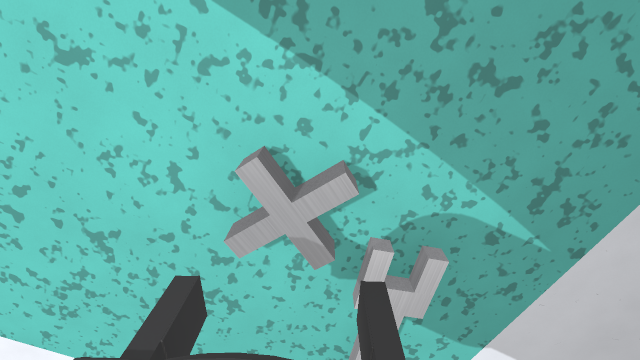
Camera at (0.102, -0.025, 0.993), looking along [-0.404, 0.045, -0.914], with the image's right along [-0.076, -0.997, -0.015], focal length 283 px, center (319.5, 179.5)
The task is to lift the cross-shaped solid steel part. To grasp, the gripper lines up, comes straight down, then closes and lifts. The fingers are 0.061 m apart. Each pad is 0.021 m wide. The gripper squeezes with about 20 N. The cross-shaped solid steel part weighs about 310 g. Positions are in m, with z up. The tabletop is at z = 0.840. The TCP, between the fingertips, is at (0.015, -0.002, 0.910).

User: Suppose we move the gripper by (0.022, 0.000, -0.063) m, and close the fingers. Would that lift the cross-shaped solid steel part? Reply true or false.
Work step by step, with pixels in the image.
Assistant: Open fingertips: (238, 179) and (345, 182)
Their height above the table: 0.007 m
Way in: a finger hits the cross-shaped solid steel part at (348, 176).
Answer: false

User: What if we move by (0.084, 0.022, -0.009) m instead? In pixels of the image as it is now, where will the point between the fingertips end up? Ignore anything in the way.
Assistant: (179, 74)

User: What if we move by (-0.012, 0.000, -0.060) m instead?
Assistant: (297, 235)

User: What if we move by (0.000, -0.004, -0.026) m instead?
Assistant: (297, 255)

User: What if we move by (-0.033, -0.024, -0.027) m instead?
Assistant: (341, 302)

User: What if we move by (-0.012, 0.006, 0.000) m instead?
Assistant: (269, 320)

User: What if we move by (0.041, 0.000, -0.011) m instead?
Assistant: (270, 193)

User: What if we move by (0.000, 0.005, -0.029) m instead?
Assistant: (280, 251)
